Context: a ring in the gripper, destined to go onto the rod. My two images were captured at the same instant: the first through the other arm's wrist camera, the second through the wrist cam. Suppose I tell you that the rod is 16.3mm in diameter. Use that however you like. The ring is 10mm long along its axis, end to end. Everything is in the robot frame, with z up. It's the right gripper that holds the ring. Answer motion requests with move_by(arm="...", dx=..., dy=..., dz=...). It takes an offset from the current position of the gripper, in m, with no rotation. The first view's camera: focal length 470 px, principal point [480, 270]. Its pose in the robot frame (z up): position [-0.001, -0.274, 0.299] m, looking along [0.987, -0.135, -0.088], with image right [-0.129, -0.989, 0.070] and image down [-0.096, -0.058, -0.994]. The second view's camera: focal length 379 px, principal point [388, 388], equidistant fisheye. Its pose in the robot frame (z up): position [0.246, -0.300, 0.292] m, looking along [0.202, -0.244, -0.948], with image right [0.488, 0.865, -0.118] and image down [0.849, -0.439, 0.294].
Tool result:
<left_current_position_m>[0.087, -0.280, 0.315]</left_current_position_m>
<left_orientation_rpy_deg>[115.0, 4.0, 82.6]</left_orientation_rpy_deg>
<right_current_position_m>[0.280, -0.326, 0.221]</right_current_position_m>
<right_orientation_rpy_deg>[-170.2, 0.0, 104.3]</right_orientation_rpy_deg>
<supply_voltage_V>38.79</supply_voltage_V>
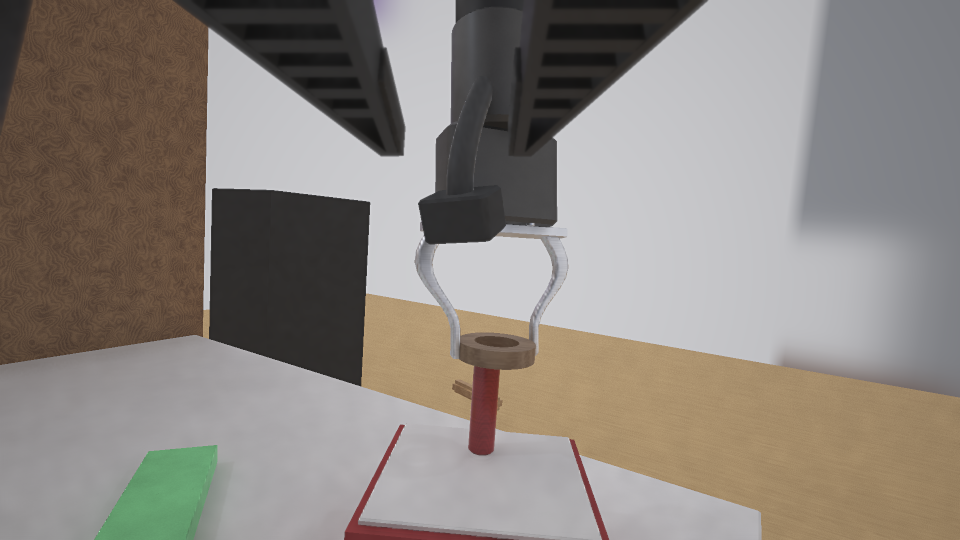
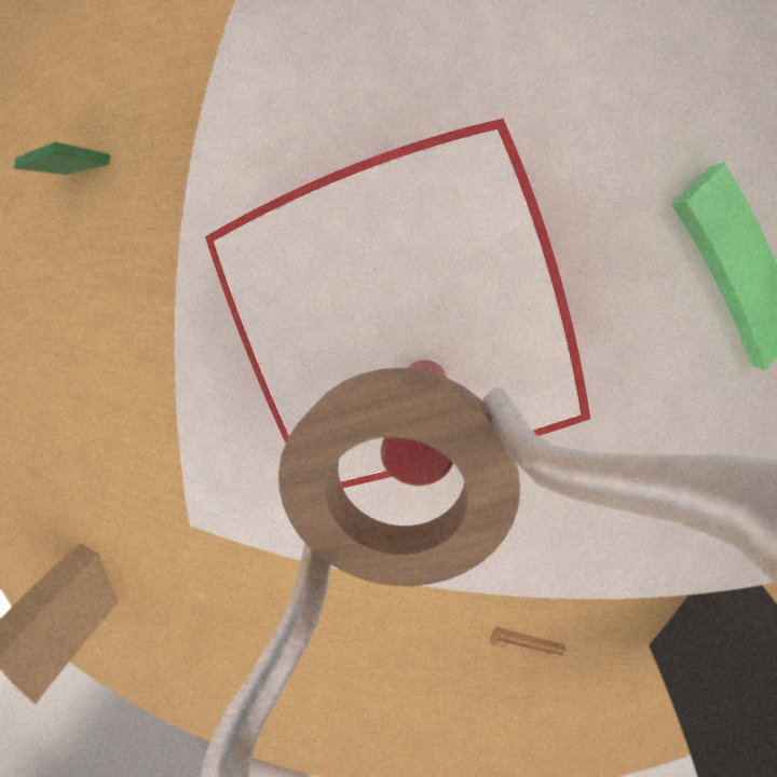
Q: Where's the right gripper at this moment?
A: [0.280, -0.326, 0.221]

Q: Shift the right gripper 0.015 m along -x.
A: move_by(arm="right", dx=-0.015, dy=0.000, dz=0.000)
